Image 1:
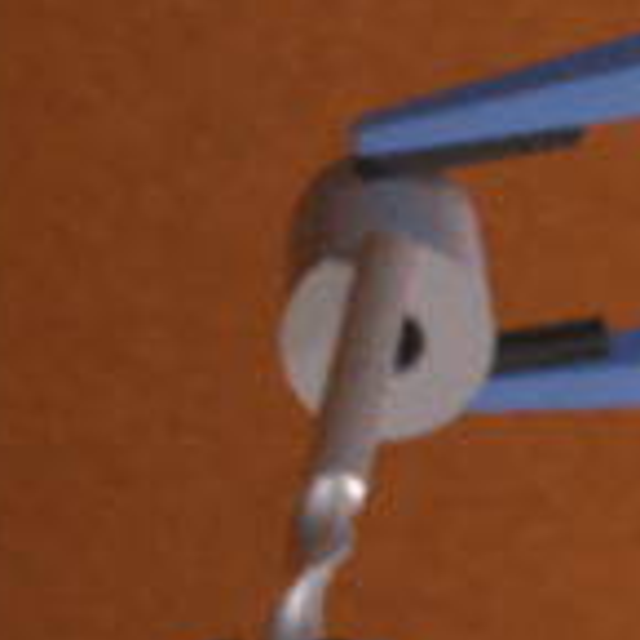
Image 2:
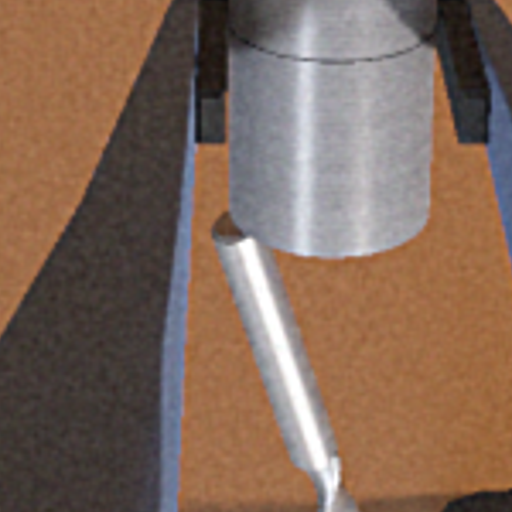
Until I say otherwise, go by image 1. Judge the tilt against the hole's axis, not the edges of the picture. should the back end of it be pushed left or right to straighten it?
right

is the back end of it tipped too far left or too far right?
left

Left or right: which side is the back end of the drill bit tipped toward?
Left

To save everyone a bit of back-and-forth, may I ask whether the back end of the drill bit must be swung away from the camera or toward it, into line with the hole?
Toward

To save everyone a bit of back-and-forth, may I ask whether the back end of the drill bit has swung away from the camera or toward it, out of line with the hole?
Away

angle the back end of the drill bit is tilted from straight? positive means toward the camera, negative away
-16°

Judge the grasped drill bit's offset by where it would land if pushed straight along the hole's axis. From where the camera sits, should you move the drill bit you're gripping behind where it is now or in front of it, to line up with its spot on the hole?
Behind

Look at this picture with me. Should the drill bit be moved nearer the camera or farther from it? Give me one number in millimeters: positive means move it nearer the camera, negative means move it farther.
-8 mm
